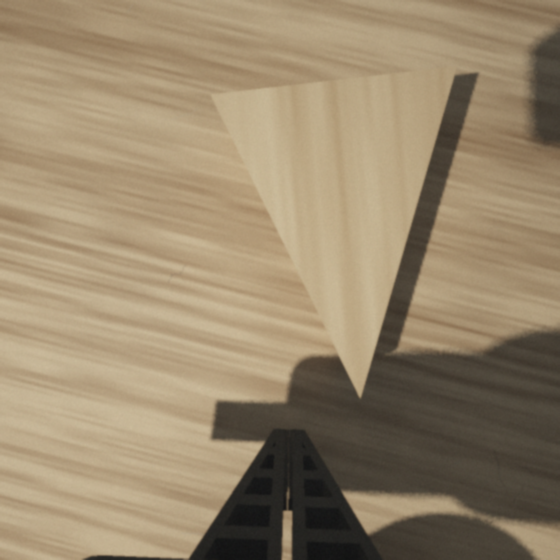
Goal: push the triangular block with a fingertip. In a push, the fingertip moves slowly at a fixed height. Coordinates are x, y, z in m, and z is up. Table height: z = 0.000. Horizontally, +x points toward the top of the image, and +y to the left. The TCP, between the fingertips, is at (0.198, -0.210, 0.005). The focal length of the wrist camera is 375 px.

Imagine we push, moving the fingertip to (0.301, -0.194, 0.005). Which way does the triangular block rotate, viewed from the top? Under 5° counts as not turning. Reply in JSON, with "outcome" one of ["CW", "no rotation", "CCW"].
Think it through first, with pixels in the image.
The push goes from (288, 435) to (242, 137).
In the image, it goes mostly up.
The center of mass is at (336, 197). Projected to the push's height, it's at (333, 201).
The push's line passes left of the center of mass.
Pushing up, left of the center of mass, turns it clockwise.
Answer: {"outcome": "CW"}
